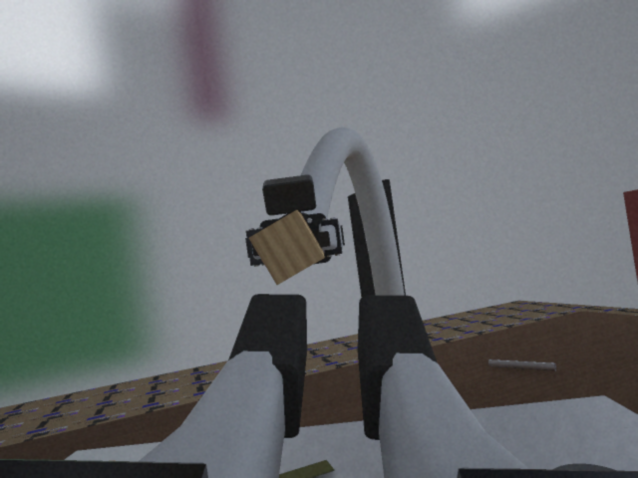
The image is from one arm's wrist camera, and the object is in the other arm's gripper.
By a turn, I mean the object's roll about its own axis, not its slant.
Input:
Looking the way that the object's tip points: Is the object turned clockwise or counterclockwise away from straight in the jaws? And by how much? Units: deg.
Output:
clockwise, 23°
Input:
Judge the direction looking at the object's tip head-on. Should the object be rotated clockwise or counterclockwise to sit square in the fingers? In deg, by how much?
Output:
clockwise, 23°
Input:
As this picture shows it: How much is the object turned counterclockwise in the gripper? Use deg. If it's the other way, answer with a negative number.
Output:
23
